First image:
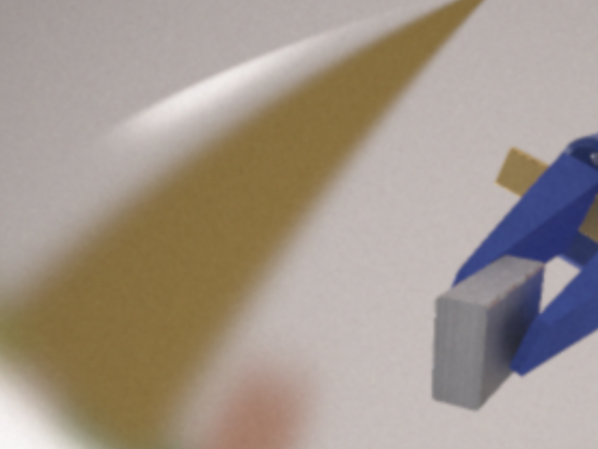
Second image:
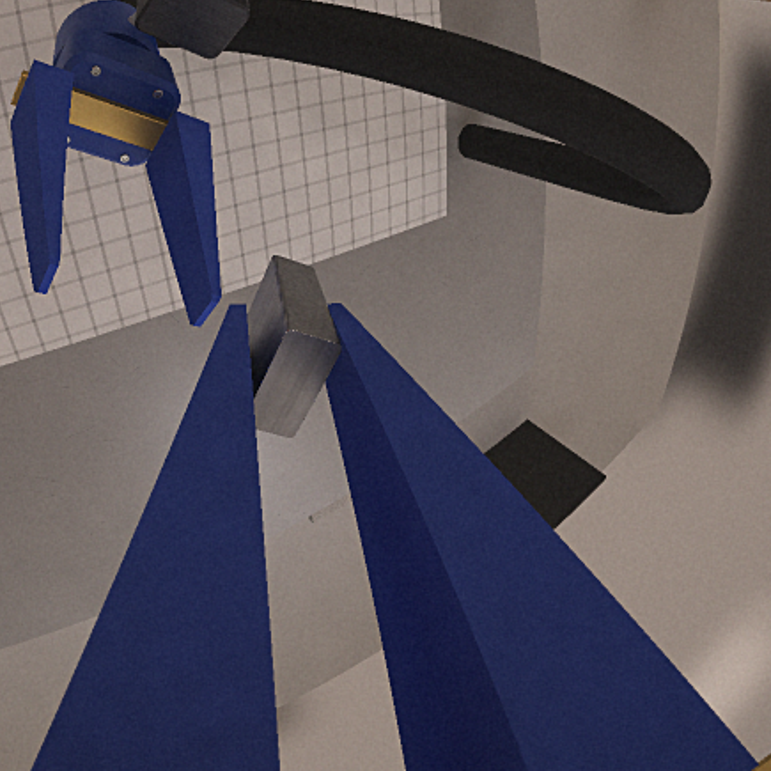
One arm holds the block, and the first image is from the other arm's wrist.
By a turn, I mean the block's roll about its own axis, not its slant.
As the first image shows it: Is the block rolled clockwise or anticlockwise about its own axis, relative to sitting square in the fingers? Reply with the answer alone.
anticlockwise
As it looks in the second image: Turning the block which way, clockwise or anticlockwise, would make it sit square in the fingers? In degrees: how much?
anticlockwise, 19.9°
